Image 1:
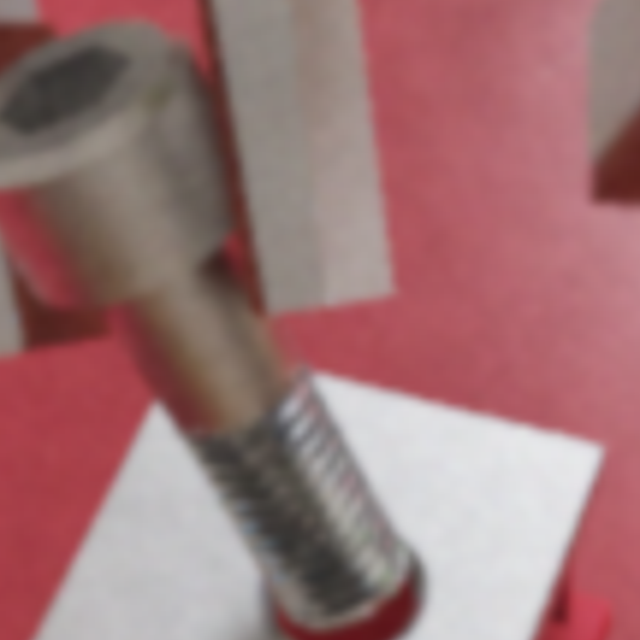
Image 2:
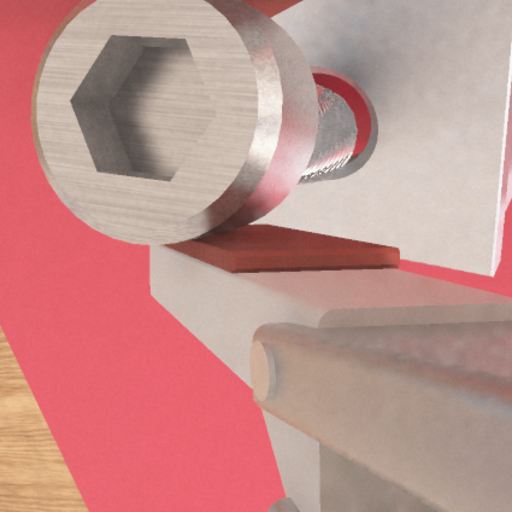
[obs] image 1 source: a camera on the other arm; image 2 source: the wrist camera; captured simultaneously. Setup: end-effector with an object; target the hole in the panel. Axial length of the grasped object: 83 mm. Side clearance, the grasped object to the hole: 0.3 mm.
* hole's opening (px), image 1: (344, 590)
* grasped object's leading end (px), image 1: (345, 580)
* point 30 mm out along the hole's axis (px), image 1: (325, 467)
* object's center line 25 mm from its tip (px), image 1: (271, 451)
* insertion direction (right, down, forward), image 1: [0.03, 0.49, 0.87]
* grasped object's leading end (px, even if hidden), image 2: (308, 134)
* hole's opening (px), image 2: (317, 124)
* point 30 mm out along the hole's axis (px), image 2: (256, 181)
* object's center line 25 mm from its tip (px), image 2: (275, 128)
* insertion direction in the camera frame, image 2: [0.55, -0.37, 0.75]
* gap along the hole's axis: 3.8 mm
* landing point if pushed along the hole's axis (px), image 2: (315, 127)
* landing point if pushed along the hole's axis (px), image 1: (347, 594)
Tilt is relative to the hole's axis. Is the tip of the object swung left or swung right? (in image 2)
It's swung left.
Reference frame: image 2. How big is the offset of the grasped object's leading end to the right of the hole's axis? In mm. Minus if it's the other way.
-0.4
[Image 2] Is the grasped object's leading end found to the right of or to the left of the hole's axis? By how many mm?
0.4 mm left
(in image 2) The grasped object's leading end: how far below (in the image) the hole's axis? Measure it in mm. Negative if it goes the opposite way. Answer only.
0.8
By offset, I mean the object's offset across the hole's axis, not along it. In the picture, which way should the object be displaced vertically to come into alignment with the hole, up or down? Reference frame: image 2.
Up
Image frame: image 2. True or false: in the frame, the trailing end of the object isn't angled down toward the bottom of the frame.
True
